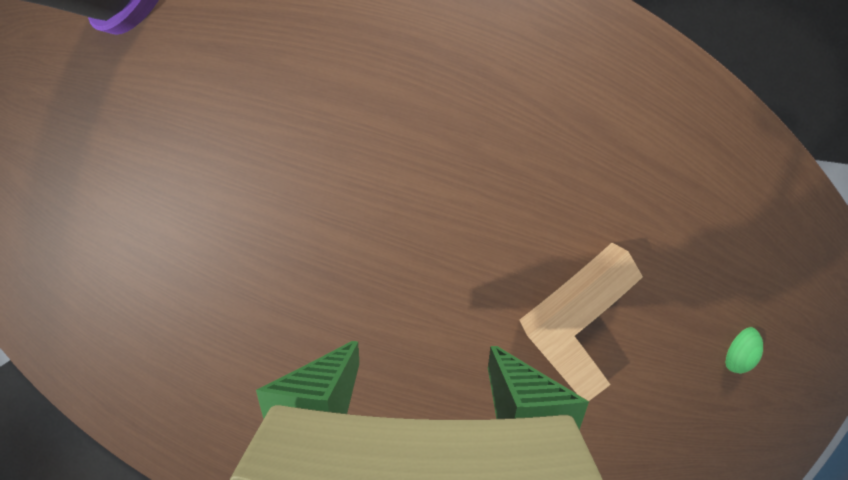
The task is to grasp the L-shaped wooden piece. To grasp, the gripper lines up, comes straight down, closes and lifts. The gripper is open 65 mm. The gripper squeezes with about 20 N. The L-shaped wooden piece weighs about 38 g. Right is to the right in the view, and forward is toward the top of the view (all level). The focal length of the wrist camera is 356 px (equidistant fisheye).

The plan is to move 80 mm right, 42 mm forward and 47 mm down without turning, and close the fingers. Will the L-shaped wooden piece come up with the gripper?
No.

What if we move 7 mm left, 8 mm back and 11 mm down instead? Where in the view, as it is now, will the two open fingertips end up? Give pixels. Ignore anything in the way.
(351, 354) and (471, 359)

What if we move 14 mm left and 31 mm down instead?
(345, 323) and (457, 328)

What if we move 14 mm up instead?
(353, 367) and (493, 372)

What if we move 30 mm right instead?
(418, 354) and (545, 354)

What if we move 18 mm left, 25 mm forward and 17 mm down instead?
(327, 293) and (452, 299)

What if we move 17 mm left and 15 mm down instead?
(332, 336) and (452, 342)
